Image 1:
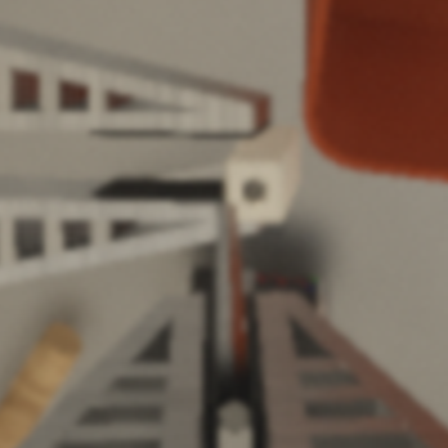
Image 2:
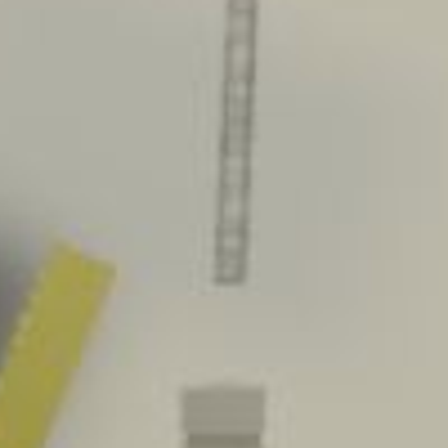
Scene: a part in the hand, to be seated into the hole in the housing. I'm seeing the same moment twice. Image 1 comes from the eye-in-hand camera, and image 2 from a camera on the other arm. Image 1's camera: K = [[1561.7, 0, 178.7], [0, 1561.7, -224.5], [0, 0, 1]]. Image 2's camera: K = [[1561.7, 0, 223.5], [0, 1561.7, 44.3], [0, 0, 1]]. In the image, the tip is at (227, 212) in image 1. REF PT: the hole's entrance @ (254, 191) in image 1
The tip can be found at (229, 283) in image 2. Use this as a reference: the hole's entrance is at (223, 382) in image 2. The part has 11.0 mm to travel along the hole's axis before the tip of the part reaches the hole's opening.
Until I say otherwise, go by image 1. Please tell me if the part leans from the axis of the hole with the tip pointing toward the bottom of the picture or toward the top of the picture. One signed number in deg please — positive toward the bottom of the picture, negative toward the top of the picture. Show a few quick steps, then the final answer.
Tip at (227, 212)
50 mm back along its center line: (231, 333)
If it were straight, that would be at (168, 313)
The difference has a component of 18.3 px toward the bottom of the picture
At about 8.94 px/mm, that's 18.3 / 8.94 = 2.0 mm
Its rear end leans asin(2.0 / 50) = 2° that way, so its tip points toward the top of the picture
Answer: -2
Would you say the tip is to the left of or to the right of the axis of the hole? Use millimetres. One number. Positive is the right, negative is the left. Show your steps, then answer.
Tip at (227, 212), hole at (254, 191)
Gap along the axis ≈ 11.0 mm
Pushed straight in, it lands at (236, 196)
Its miss has a component of 17.4 px to the left
Scale that way ≈ 6.53 px/mm
Offset = 17.4 / 6.53 = 2.7 mm
Answer: -2.7
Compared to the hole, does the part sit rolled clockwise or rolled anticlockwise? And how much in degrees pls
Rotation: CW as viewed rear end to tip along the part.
Can't tell exactly from this view: probably between 14 degrees clockwise and 31 degrees anticlockwise. A closer look or another angle would help.
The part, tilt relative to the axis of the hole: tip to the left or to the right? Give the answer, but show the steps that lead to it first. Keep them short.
Tip at (227, 212)
50 mm back along its center line: (231, 333)
If it were straight, that would be at (168, 313)
The difference has a component of 62.3 px to the right
At about 8.71 px/mm, that's 62.3 / 8.71 = 7.2 mm
Its rear end leans asin(7.2 / 50) = 8° that way, so its tip points to the left
Answer: left
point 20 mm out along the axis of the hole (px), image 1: (237, 222)
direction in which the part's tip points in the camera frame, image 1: [0.02, 0.01, 1.00]
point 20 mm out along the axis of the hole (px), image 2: (223, 202)
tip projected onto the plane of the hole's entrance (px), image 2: (229, 383)
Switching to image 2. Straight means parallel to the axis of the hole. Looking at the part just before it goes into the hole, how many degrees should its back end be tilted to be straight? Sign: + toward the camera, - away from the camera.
+8°
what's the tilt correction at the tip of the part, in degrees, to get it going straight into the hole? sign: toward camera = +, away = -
-8°
